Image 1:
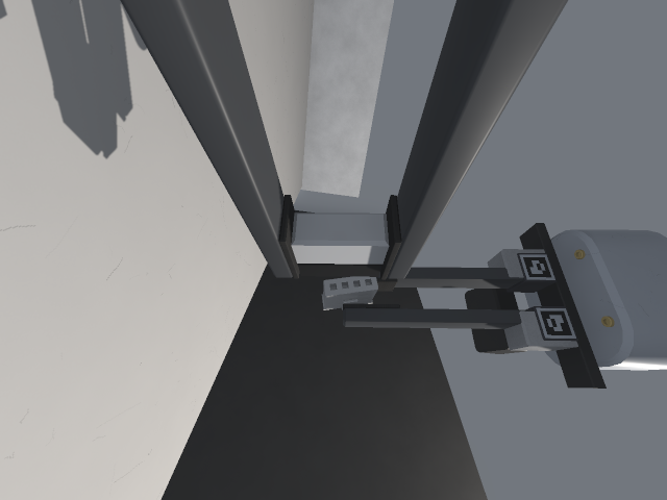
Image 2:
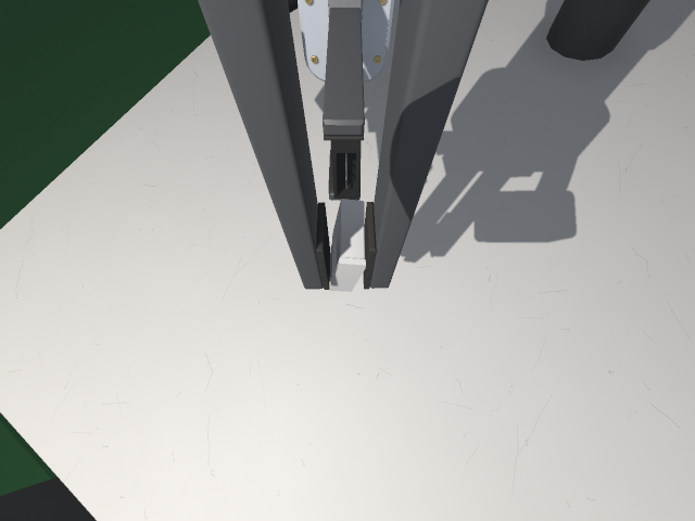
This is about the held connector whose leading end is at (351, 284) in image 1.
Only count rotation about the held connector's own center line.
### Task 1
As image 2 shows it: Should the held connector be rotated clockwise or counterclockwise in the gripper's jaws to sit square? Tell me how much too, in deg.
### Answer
counterclockwise, 10 deg

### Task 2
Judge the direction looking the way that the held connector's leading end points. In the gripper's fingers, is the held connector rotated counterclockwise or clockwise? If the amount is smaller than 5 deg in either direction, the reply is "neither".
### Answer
clockwise
